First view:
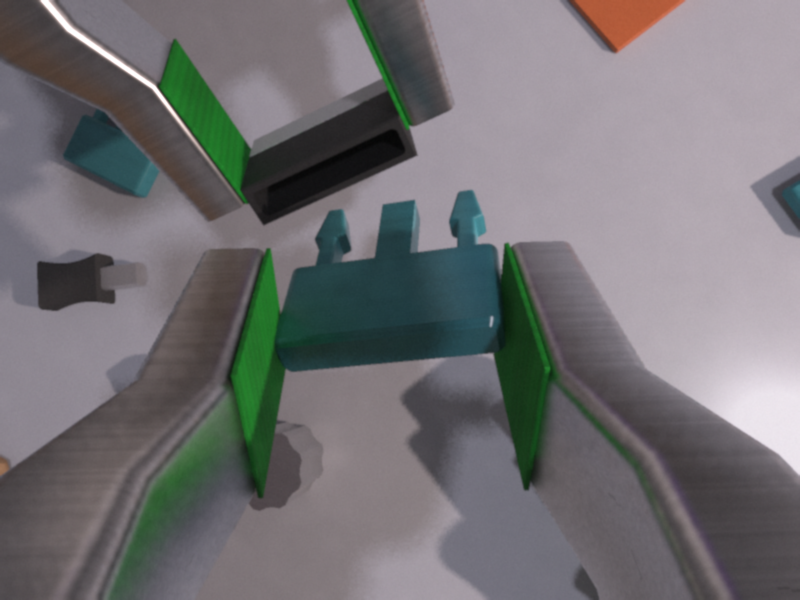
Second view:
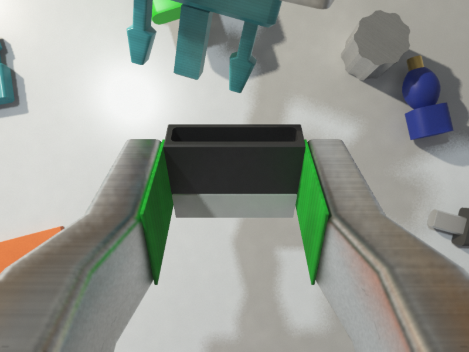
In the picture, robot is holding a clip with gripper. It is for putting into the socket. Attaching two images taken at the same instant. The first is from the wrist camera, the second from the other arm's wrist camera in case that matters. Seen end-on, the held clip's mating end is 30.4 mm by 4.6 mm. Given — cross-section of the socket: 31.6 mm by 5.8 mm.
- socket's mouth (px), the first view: [328, 173]
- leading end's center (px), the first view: [401, 210]
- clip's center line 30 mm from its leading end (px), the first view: [388, 329]
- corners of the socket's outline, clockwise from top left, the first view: [250, 194], [395, 126], [407, 152], [265, 217]
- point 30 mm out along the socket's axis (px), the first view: [327, 249]
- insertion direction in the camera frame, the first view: [-0.09, -0.57, 0.82]
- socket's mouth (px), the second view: [234, 134]
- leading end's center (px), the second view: [188, 74]
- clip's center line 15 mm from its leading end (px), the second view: [197, 10]
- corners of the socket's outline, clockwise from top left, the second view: [173, 127], [295, 127], [298, 141], [170, 141]
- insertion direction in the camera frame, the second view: [0.00, 0.71, 0.71]
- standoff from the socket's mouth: 12.4 mm
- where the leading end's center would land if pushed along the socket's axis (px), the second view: [192, 116]
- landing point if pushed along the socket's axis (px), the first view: [396, 182]
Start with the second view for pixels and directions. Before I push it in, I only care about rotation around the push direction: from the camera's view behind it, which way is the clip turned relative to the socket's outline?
Clockwise
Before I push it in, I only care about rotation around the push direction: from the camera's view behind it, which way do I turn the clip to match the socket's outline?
Counterclockwise
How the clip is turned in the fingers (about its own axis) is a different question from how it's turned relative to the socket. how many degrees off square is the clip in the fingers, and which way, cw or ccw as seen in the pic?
13° ccw
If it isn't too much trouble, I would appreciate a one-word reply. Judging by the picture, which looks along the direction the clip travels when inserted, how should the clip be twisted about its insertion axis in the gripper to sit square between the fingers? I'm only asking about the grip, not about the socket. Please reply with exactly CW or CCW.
CW
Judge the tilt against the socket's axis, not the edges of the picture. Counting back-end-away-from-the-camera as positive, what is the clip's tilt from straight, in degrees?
4 degrees
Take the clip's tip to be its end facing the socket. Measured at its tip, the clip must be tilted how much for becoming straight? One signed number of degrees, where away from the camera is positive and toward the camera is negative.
+4°
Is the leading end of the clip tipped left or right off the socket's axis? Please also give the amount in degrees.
left, 12 deg
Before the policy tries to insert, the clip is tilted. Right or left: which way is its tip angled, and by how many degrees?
Left, 12 degrees
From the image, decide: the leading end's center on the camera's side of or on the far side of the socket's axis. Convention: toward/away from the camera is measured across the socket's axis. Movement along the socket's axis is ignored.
far side
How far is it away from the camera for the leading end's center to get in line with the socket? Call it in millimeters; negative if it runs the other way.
-8.5
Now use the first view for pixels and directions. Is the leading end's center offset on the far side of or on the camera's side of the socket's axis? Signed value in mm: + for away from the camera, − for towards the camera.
3.2
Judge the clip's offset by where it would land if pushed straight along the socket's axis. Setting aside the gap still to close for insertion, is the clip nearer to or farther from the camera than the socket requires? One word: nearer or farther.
farther
